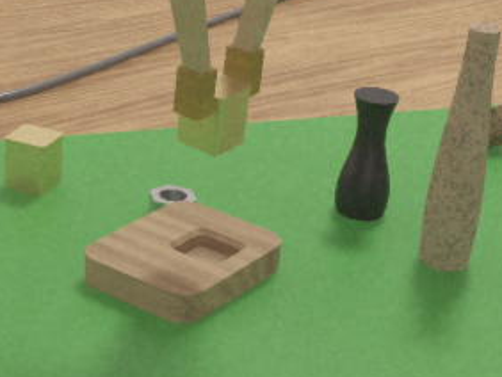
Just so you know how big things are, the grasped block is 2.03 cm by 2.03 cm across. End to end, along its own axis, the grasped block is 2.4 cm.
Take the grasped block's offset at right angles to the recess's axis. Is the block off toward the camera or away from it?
toward
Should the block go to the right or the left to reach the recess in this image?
The right
